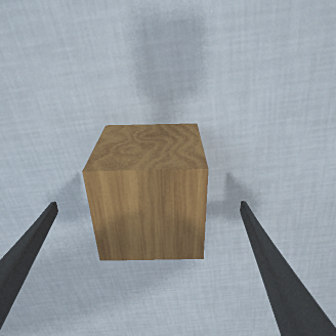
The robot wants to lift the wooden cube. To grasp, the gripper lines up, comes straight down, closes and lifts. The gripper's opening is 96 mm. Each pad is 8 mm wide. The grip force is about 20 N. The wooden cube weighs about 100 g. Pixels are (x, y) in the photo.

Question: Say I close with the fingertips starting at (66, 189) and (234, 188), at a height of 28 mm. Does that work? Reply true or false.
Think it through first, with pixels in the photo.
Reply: Way in: clear.
The fingers overlap it by 28 mm from their tips.
Width at the pads: 55 mm
Once gripped, the pads press on it head-on.
Weight: about 100 g
Center of mass: (151, 187), 2 mm horizontally from the middle of where it's gripped
The pads can hold that.
Answer: true
